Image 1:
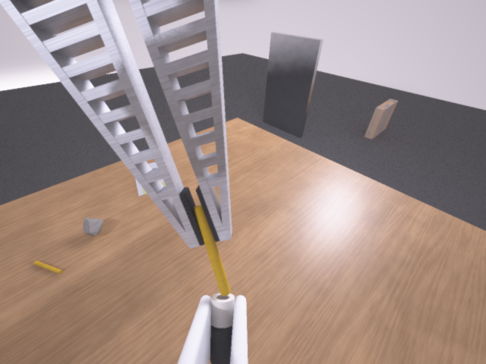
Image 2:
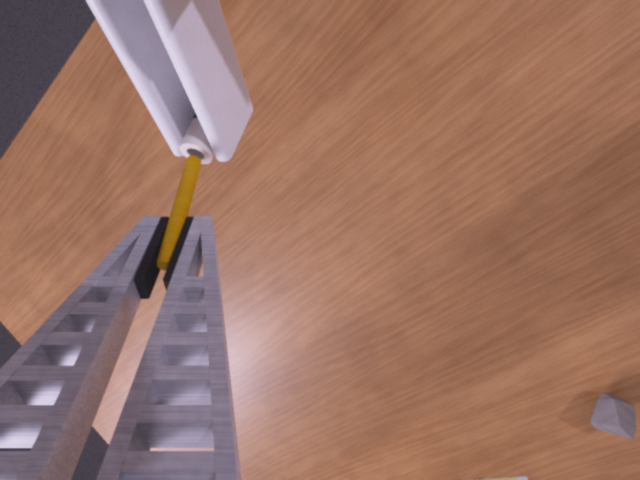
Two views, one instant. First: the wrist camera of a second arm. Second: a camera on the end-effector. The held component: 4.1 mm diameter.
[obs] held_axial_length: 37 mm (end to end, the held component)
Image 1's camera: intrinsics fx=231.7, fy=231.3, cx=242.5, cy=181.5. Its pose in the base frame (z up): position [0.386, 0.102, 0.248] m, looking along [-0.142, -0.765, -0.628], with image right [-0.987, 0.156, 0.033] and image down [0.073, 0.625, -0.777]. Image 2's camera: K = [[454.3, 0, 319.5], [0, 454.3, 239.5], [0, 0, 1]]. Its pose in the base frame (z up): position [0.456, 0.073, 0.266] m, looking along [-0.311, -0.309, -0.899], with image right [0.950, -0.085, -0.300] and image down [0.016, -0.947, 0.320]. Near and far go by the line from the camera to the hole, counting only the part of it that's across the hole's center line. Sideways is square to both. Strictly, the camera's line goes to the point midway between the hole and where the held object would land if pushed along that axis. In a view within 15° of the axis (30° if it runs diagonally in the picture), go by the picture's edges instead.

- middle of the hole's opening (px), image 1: [223, 297]
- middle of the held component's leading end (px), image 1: [226, 293]
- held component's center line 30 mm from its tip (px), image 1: [204, 223]
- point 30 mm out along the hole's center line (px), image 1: [224, 219]
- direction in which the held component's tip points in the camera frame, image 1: [0.26, 0.95, 0.15]
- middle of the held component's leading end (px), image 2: [194, 160]
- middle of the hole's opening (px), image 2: [195, 154]
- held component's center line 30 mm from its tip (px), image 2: [171, 243]
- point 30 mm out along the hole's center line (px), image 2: [152, 251]
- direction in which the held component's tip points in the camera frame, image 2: [0.00, -0.76, 0.64]
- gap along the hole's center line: 0.8 mm
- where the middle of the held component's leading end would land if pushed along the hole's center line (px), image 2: [195, 158]
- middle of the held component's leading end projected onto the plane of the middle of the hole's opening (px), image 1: [226, 295]
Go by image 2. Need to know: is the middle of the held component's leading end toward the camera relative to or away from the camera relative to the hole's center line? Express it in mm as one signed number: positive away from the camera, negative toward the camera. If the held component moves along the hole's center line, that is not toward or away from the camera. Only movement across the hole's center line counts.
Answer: 2.2
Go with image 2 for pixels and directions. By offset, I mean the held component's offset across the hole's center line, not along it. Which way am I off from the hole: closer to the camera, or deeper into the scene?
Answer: Deeper into the scene.
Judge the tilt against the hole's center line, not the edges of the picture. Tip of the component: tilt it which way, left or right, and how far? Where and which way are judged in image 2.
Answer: 5° to the right
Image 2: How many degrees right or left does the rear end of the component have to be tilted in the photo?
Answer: 5° left.
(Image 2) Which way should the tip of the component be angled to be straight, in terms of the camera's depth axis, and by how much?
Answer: Toward the camera, 20°
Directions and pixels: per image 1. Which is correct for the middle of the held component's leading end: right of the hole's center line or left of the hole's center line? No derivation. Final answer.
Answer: right
